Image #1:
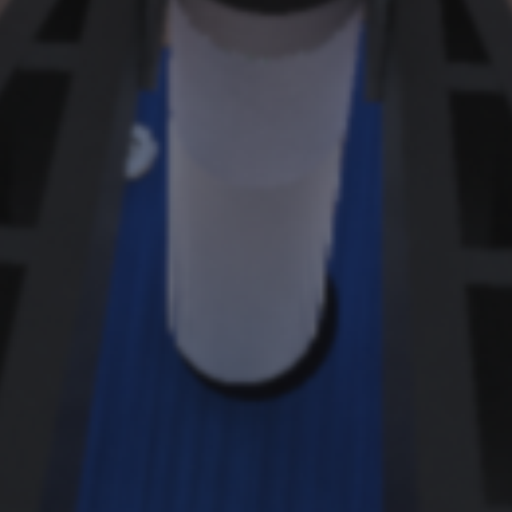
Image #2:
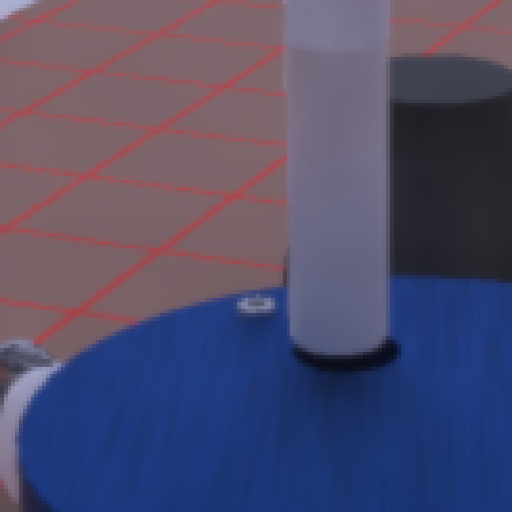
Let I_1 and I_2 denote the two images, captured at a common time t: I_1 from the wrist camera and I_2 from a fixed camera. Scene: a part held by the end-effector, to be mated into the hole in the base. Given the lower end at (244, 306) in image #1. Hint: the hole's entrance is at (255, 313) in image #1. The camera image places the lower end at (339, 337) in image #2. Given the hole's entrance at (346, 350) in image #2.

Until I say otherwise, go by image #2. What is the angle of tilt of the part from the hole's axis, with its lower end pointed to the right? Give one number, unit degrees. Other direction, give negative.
0

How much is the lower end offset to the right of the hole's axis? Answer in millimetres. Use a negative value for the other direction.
-0.9

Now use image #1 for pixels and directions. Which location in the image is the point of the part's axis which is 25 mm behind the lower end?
(254, 173)

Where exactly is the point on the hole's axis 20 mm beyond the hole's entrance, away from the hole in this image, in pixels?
(264, 210)

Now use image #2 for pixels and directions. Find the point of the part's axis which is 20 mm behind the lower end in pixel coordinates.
(337, 179)

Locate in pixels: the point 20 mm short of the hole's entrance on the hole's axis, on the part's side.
(345, 193)

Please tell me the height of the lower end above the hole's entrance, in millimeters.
1.7

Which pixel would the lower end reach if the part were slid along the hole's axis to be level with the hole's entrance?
(339, 351)

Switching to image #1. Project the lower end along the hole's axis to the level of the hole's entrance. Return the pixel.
(243, 315)
